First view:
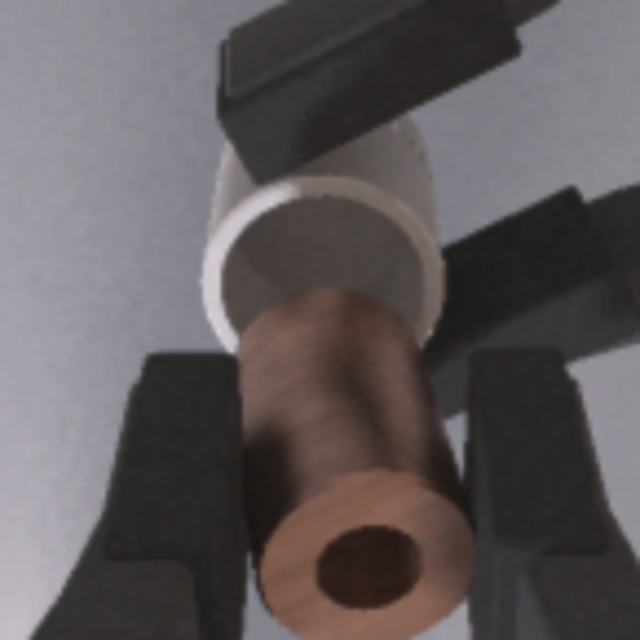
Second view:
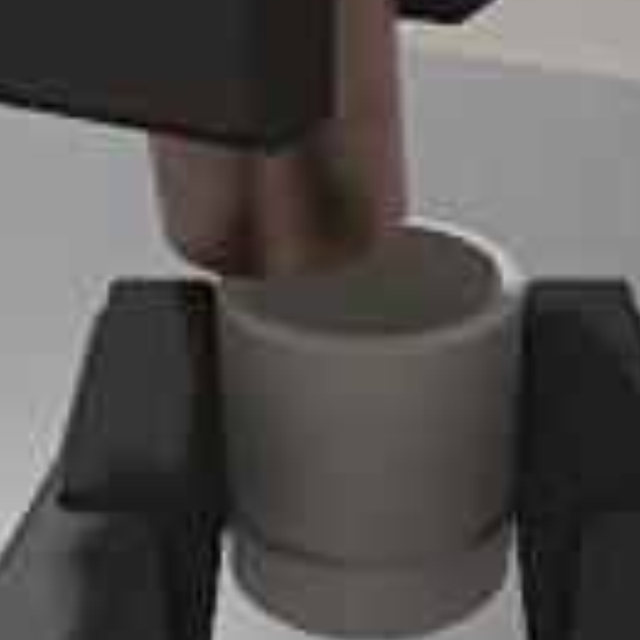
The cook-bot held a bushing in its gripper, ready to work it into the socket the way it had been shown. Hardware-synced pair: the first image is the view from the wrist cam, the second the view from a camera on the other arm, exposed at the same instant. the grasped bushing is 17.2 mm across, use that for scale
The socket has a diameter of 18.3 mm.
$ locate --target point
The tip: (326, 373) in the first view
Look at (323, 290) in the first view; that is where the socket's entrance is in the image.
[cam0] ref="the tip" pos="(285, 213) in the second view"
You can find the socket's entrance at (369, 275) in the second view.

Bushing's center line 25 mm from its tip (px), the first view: (365, 550)
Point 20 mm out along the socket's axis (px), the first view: (320, 412)
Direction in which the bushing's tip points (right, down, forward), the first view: [-0.12, -0.58, 0.81]
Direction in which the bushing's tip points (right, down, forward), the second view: [0.08, 0.80, 0.59]
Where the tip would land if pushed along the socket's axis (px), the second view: (286, 259)
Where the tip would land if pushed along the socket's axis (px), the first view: (326, 352)
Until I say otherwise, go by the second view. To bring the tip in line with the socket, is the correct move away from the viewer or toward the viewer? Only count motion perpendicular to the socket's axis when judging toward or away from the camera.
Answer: Toward
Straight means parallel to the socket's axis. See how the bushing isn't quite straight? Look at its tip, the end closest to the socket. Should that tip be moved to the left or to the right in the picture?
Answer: Left
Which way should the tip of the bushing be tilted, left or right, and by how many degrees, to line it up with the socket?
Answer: Left, 4 degrees
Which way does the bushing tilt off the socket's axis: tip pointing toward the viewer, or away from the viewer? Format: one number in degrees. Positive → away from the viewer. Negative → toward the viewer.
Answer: 6
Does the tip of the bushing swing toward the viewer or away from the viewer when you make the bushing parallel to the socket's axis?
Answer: Toward
